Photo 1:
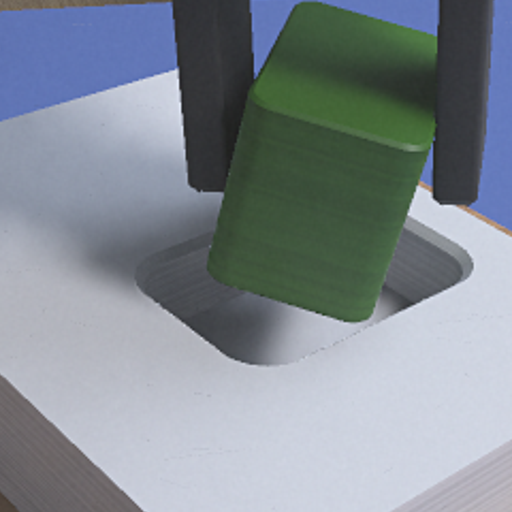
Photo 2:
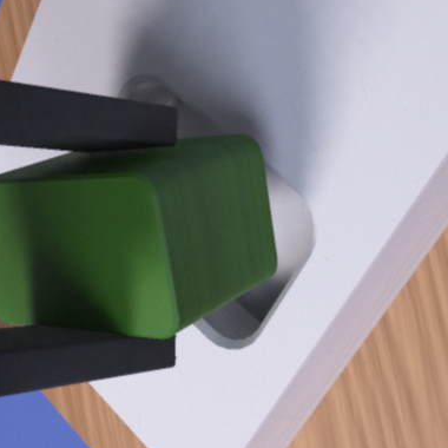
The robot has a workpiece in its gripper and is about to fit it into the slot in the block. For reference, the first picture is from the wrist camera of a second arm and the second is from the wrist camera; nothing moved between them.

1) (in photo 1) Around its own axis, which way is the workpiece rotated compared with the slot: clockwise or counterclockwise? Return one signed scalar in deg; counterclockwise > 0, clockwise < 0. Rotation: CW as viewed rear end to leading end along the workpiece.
37
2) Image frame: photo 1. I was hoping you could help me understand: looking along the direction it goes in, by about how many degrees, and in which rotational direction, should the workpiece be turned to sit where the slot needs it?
37° clockwise
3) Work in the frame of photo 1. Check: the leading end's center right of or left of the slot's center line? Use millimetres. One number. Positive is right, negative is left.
-0.4
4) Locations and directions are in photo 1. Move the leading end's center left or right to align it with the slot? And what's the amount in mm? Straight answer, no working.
right, 0.4 mm
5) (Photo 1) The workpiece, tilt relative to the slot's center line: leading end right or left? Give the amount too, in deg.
left, 9 degrees
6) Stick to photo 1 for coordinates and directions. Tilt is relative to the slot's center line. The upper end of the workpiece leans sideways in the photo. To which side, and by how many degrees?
Right, 9°
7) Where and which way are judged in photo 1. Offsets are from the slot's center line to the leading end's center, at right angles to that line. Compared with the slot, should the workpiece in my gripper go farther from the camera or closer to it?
It should go closer to the camera.
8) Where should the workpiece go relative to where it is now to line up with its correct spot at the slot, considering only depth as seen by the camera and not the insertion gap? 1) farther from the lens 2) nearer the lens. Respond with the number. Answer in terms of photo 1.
2
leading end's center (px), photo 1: (307, 235)
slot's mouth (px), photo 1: (306, 267)
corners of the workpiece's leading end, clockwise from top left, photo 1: (259, 158), (395, 198), (364, 328), (204, 278)
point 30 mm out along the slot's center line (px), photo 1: (326, 88)
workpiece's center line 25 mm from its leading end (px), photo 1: (351, 88)
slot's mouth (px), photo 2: (185, 209)
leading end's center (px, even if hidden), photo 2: (172, 209)
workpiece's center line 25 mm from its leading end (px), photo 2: (76, 249)
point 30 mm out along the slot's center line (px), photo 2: (65, 228)
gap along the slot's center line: 5.1 mm
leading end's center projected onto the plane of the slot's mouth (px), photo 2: (190, 206)
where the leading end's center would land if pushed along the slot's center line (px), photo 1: (304, 263)
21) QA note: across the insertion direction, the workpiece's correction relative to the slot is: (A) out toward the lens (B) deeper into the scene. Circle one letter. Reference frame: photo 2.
B
